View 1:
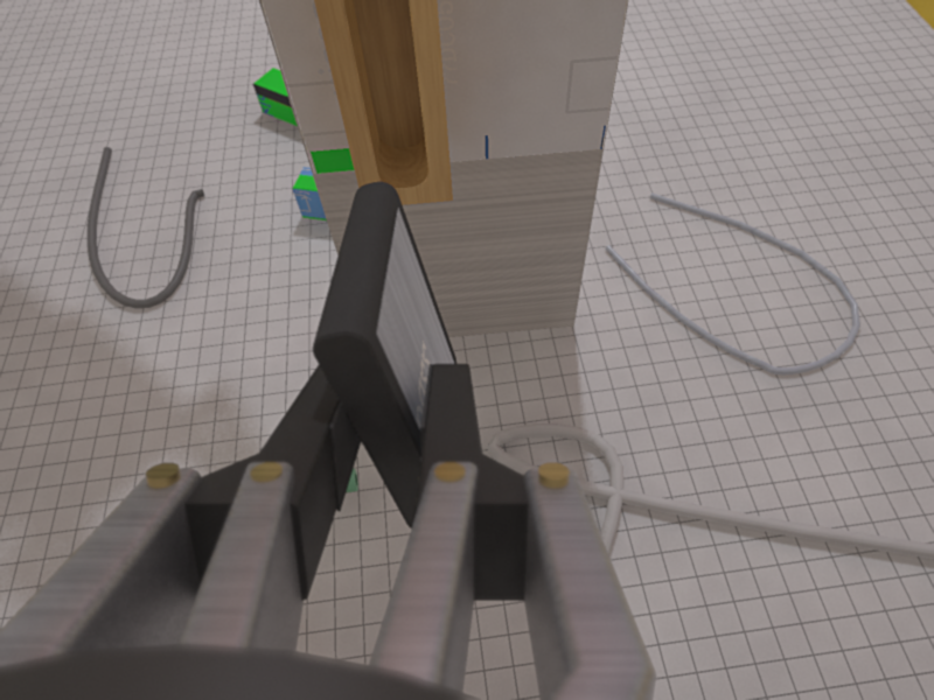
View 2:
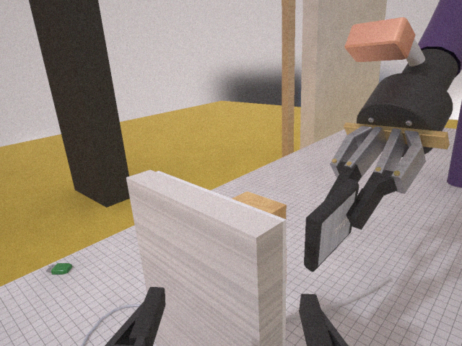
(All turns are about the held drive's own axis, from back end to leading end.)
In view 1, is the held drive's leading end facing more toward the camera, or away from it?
away

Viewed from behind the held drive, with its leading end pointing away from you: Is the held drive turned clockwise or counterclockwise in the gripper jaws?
counterclockwise

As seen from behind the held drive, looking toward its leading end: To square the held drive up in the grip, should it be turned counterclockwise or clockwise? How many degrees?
clockwise, 14.0°
